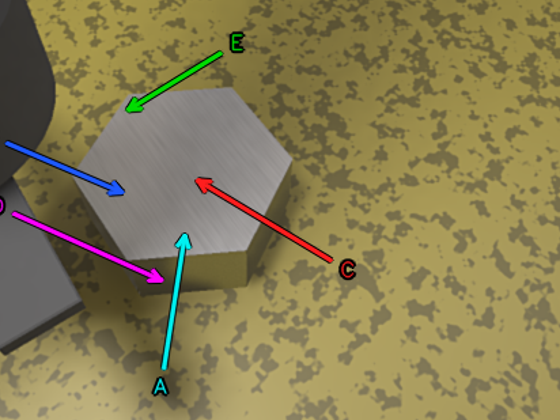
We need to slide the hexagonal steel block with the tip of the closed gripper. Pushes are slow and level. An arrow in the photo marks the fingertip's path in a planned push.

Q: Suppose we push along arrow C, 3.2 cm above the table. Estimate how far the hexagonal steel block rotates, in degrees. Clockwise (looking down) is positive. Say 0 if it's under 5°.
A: 0
